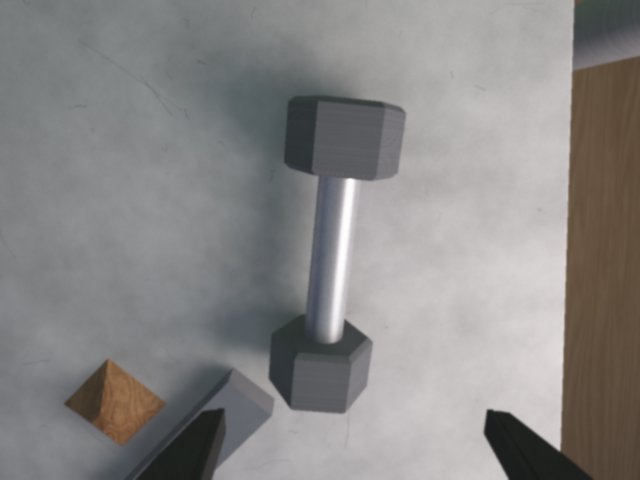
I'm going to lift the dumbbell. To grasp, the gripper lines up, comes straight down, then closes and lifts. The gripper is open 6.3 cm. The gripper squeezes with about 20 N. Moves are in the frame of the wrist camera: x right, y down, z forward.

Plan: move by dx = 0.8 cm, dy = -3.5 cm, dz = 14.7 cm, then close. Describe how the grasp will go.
It's held firmly, and lifts cleanly.
